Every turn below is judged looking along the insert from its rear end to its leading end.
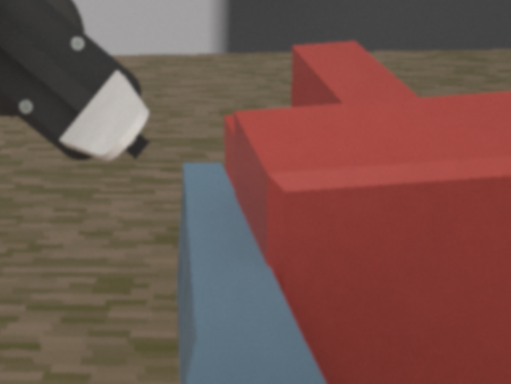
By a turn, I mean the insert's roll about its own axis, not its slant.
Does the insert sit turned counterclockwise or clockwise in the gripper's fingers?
Counterclockwise
